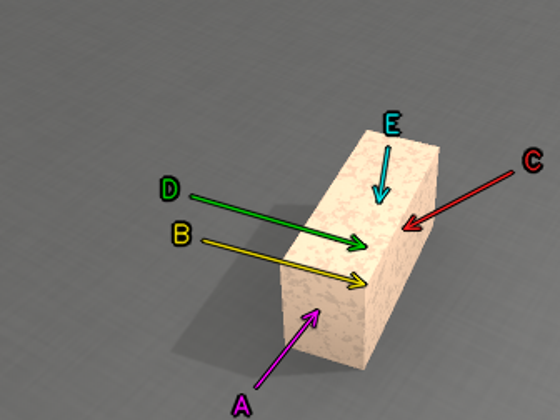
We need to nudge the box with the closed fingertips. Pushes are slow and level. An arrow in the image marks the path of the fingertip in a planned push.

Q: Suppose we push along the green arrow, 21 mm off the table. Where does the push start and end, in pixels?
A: From (191, 196) to (364, 246)

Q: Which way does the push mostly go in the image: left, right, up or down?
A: right

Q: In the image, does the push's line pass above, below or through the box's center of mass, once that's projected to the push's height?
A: Below it

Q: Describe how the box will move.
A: It slides, and turns counterclockwise by about 25° (seen from above).
